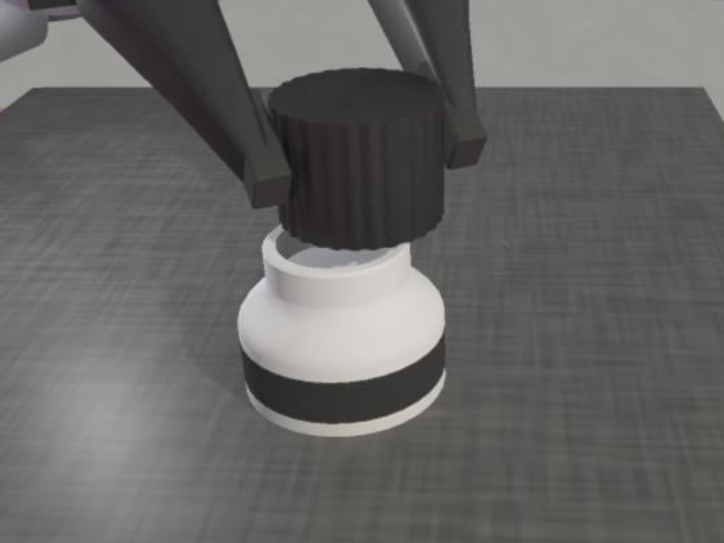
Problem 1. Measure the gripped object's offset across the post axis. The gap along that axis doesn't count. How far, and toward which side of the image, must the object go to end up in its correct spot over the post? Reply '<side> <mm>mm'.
left 7.0mm

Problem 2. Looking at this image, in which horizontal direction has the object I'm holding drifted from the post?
To the right.

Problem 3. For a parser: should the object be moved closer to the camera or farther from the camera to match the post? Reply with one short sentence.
It should be moved closer to the camera.

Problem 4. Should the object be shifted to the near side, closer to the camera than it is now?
Yes
